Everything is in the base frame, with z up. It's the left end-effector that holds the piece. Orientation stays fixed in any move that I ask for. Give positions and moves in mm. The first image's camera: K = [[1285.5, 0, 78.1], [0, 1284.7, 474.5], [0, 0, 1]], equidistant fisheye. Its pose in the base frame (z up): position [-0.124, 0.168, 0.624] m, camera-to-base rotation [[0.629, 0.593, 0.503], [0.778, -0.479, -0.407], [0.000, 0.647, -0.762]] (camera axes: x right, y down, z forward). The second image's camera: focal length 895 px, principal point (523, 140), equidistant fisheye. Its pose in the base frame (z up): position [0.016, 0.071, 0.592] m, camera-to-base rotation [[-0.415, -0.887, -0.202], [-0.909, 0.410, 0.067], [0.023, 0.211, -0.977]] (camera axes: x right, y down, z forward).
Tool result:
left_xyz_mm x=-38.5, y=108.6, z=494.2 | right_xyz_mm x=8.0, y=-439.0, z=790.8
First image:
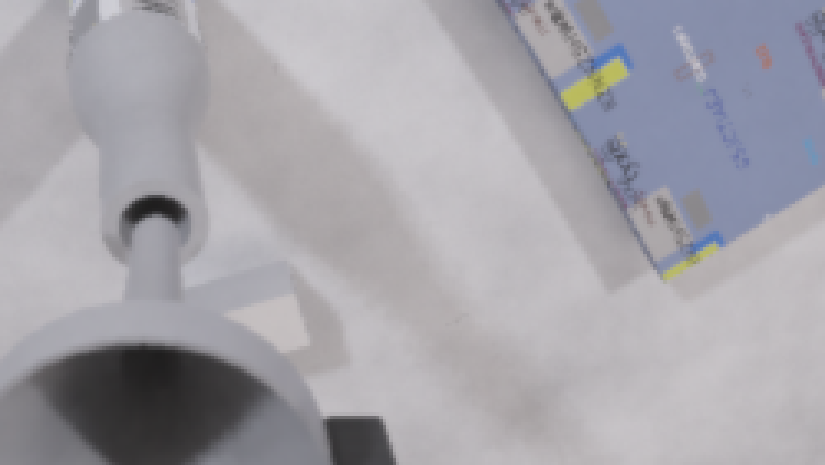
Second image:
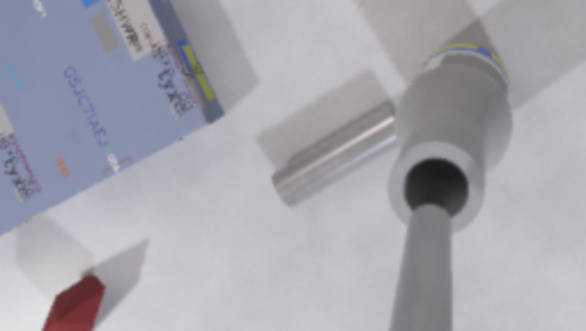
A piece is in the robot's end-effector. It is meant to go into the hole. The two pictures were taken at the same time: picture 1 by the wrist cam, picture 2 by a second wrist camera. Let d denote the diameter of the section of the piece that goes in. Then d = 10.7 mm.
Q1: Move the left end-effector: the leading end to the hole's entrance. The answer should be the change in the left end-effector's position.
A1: x=3.4, y=-2.1, z=-11.3
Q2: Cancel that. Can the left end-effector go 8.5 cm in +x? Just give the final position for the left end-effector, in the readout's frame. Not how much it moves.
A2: x=46.5, y=108.6, z=494.2
